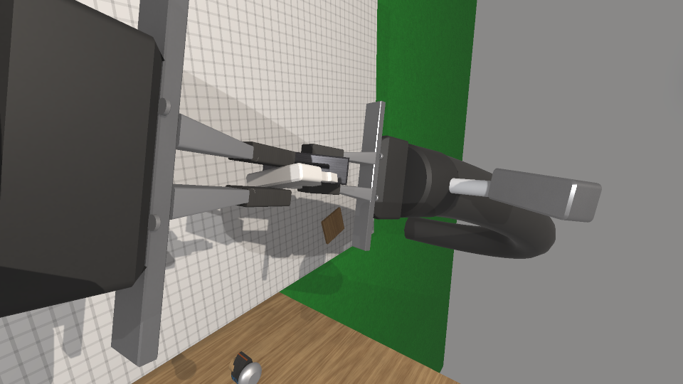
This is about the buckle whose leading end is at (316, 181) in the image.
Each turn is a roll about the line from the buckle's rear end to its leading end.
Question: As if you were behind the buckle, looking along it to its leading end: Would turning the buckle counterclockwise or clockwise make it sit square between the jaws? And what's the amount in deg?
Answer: clockwise, 13°
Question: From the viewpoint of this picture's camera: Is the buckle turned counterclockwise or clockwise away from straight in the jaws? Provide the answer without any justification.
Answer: counterclockwise
